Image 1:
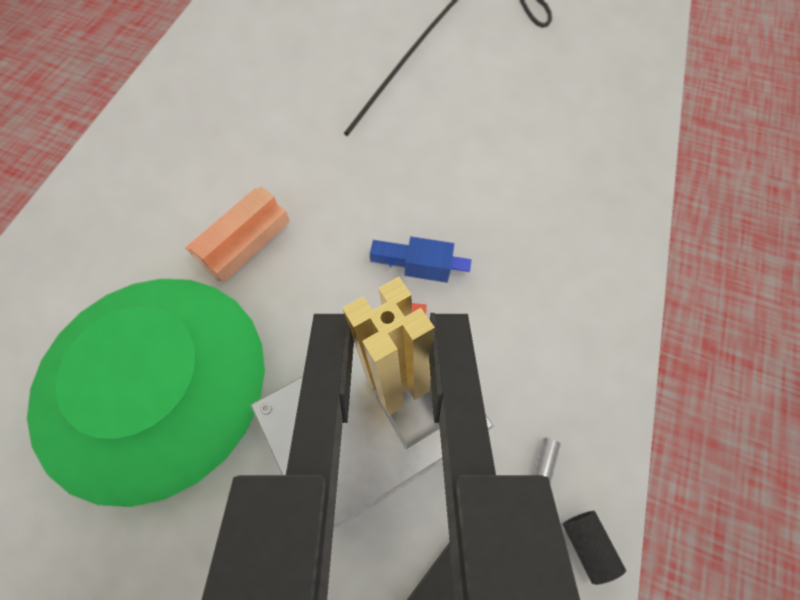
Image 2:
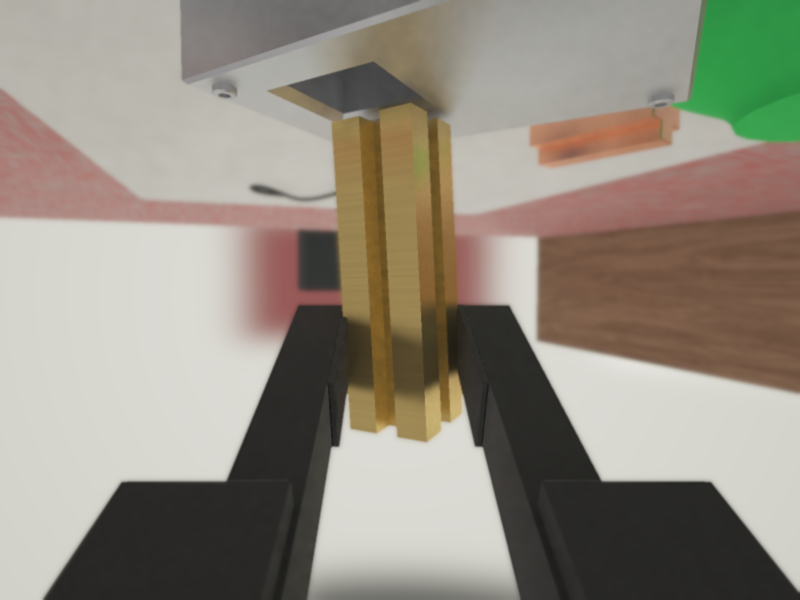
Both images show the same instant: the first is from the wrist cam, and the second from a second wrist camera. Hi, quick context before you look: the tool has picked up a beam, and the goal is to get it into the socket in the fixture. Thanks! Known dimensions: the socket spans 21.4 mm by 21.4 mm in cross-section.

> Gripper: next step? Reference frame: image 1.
Tilt the beam's rear end 3 degrees right, pivoting on its tip. Move the beam 7.9 mm right and 9.5 mm down in the image. Then guide it straight in.
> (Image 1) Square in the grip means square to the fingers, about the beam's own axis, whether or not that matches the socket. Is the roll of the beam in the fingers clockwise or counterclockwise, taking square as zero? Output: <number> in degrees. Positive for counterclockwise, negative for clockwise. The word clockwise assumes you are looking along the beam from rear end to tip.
31
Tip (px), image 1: (397, 383)
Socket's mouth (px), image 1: (415, 407)
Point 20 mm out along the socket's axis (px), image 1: (418, 396)
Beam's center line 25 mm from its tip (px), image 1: (394, 365)
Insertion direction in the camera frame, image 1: [0.00, 0.43, 0.90]
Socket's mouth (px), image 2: (354, 99)
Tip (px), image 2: (392, 123)
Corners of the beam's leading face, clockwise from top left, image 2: (331, 122), (410, 102), (450, 124), (379, 139)
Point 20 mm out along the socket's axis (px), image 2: (355, 195)
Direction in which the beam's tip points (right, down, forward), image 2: [-0.05, -1.00, -0.07]
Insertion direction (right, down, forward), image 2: [0.00, -1.00, -0.04]
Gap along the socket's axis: 2.0 mm
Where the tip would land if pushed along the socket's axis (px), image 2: (392, 115)
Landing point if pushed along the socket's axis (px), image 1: (397, 384)
